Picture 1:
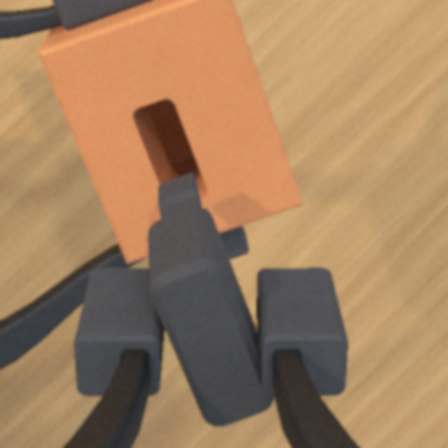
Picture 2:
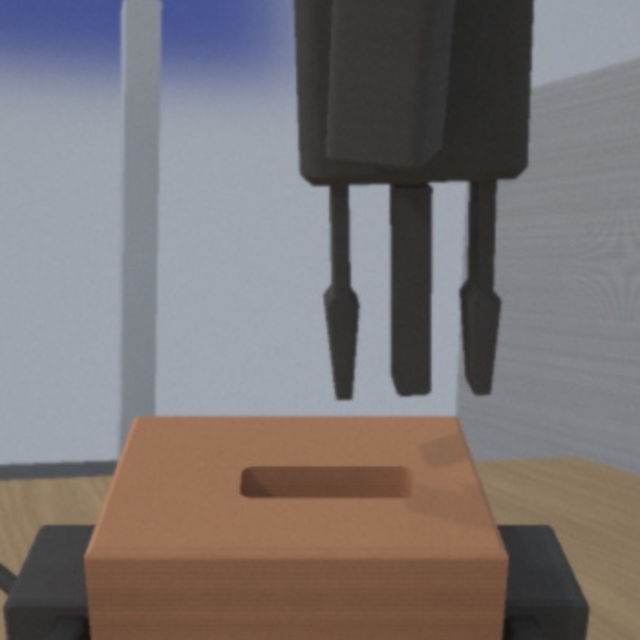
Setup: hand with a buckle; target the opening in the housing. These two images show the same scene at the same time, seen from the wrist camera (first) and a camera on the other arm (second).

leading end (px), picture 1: [192, 222]
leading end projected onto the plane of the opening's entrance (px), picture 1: [191, 197]
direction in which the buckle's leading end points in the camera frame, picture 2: [0.03, 0.95, 0.32]

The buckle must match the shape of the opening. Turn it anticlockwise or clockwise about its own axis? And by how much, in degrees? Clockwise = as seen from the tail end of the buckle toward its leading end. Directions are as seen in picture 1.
1° clockwise

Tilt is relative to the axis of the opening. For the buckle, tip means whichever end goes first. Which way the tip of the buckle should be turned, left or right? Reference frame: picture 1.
It should be turned to the right.

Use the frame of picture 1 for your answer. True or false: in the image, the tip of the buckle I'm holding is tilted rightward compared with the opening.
False
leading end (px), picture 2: [410, 388]
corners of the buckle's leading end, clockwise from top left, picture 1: [157, 185], [193, 172], [227, 258], [192, 271]

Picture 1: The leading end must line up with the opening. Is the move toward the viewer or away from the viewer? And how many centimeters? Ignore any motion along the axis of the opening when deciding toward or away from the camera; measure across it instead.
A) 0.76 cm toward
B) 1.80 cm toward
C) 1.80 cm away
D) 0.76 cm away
A

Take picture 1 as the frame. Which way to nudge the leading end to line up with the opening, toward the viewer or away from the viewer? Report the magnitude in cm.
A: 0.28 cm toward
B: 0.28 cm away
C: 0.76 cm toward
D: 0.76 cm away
C

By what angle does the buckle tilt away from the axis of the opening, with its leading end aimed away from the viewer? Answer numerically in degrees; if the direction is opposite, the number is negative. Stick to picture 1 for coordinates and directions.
3

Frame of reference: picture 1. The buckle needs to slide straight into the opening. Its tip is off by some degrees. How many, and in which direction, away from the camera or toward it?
3 degrees, away from the camera.

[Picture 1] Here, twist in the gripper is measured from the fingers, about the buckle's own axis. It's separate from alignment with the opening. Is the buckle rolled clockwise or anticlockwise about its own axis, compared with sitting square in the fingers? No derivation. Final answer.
anticlockwise
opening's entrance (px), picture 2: [328, 481]
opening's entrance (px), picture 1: [170, 154]
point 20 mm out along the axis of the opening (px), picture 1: [170, 202]
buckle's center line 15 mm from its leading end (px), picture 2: [410, 242]
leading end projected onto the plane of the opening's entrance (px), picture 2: [406, 478]
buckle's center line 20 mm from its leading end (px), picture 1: [201, 276]
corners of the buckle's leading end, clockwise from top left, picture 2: [333, 381], [480, 376], [491, 395], [335, 400]
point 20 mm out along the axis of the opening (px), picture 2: [330, 300]

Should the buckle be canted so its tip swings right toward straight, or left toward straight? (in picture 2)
Left
